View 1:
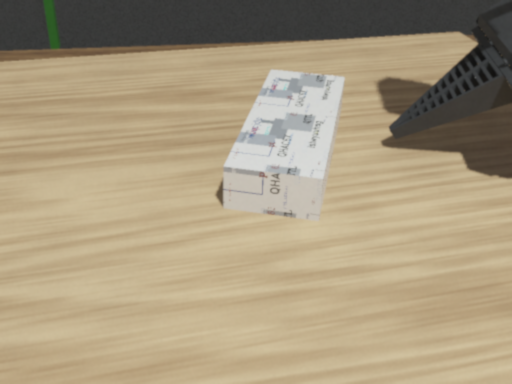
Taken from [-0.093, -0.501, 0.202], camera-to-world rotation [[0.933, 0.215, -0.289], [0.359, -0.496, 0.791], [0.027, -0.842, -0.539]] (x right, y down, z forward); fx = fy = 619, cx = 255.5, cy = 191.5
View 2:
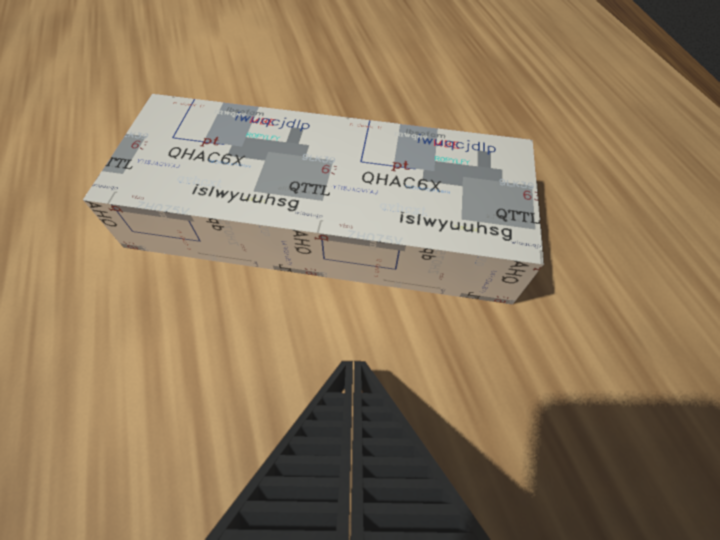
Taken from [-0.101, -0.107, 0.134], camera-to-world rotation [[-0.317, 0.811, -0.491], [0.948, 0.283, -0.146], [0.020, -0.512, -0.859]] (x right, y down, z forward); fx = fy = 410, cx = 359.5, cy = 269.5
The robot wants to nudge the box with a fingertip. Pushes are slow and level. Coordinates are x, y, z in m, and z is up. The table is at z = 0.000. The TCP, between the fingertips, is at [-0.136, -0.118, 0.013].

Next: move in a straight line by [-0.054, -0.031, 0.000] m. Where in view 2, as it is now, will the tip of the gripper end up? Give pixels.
[322, 210]

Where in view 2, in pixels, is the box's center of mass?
[324, 194]

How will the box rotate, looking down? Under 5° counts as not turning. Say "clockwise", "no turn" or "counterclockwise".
no turn

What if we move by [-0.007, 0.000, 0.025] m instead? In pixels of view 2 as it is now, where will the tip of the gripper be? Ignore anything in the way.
[362, 317]

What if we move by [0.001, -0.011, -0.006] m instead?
[319, 370]

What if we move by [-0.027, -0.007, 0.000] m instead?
[359, 290]

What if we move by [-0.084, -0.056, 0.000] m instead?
[292, 142]
